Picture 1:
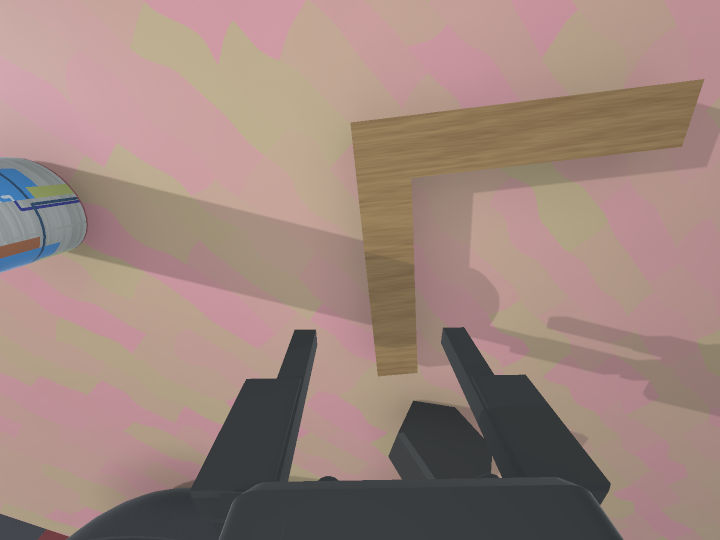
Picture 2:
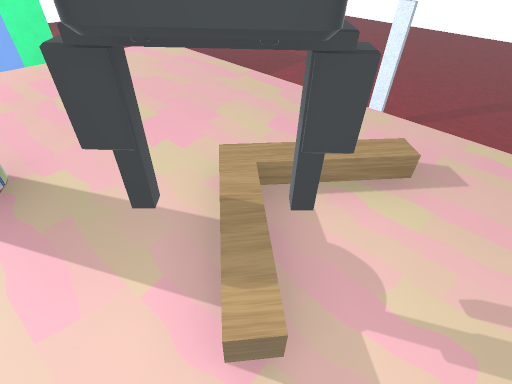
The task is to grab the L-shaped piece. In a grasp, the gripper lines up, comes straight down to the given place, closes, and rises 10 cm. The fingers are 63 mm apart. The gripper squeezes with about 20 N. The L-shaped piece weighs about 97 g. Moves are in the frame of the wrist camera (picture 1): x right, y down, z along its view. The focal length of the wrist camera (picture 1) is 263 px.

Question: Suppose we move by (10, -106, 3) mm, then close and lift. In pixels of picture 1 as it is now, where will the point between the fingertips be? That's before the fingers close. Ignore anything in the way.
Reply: (398, 129)

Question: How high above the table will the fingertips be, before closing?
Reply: 4 mm

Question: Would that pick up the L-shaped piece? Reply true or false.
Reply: false

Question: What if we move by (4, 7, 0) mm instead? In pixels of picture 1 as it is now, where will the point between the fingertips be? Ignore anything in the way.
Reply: (386, 348)

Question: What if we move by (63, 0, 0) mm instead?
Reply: (502, 334)

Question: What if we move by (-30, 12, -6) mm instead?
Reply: (318, 363)

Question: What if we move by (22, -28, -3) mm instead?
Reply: (422, 280)

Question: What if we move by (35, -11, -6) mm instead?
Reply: (451, 314)

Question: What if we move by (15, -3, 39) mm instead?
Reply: (398, 315)

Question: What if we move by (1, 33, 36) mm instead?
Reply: (376, 371)

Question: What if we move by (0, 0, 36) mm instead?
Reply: (375, 320)
